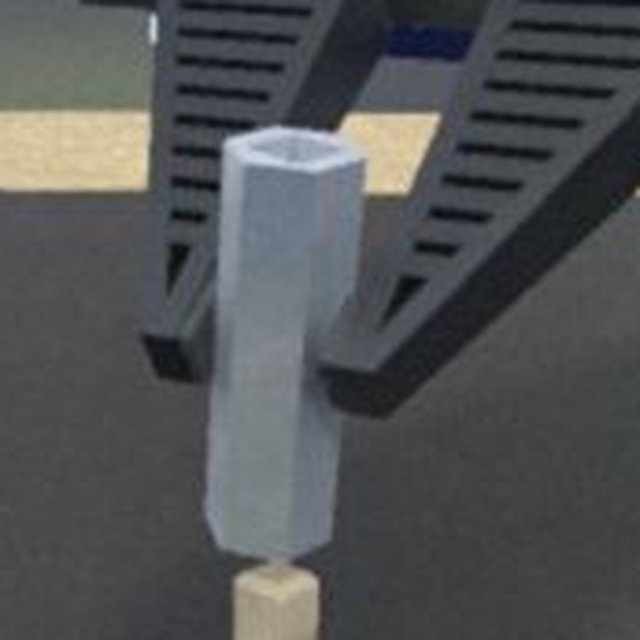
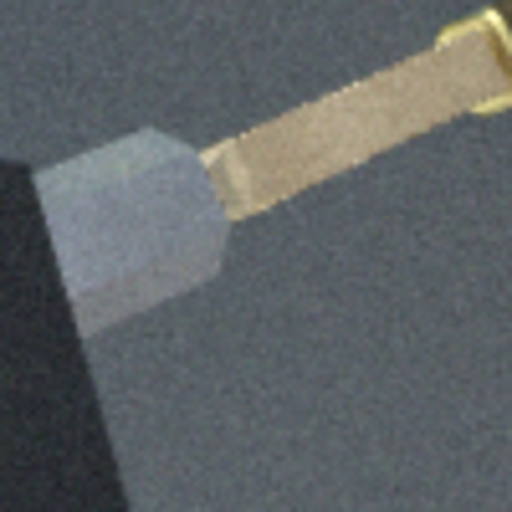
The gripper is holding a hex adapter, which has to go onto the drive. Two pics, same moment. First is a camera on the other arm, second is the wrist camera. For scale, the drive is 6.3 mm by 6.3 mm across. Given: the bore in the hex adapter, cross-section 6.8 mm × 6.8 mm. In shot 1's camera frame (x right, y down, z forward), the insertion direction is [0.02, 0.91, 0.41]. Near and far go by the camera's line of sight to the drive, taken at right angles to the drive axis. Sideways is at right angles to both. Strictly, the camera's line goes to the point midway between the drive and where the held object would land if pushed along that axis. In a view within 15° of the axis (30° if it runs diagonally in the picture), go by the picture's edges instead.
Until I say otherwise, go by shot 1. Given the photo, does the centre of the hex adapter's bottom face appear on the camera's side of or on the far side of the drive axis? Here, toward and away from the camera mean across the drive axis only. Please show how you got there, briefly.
Shot 1: leading end at x=267, y=530, drive at x=276, y=572
Shot 2: leading end at x=186, y=199, drive at x=218, y=186
Let g be the gap along the axis, d the offset away from shot 1's camera, and s the offset to the right in shot 1
s ≈ -1.1 mm
In shot 1 it looks 4.2 mm out along the axis: 0.88 g + 0.47 d = 4.2
In shot 2 it looks 2.9 mm out along the axis: 0.83 g - 0.38 d + 0.41 s = 2.9
Solving: g = 4.4 mm, d = 0.7 mm
So: Far side
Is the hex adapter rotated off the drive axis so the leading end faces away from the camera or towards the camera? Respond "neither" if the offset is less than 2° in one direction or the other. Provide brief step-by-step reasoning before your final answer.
If it were straight, the hex adapter would be seen about 63° from end-on
It's seen about 59° from end-on
Its back end leans 63 - 59 = 4° towards the camera, so its leading end points away from the camera
So: Away
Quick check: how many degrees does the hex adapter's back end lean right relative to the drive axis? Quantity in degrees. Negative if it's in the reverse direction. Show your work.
Leading end at x=267, y=530
30 mm back along its center line: x=287, y=255
If it were straight, that would be at x=272, y=247
The difference has a component of 15.2 px right
At about 10.74 px/mm, that's 15.2 / 10.74 = 1.4 mm
Its back end leans asin(1.4 / 30) = 3° that way, so its leading end points left
So: 3
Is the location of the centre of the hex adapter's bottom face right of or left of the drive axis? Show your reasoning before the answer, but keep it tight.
Leading end at x=267, y=530, drive at x=276, y=572
Gap along the axis ≈ 4.4 mm
Pushed straight on, it lands at x=266, y=568
Its miss has a component of 10.7 px left
Scale that way ≈ 9.77 px/mm
Offset = 10.7 / 9.77 = 1.1 mm
So: Left
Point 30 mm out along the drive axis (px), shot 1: x=283, y=294
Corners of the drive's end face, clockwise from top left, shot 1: x=240, y=572, x=275, y=555, x=313, y=572, x=277, y=589
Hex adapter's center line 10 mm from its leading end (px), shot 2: x=84, y=243
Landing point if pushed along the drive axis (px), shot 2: x=226, y=181
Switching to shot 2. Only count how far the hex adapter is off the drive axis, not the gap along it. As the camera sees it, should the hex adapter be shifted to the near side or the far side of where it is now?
the far side
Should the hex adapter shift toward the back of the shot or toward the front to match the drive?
Toward the back
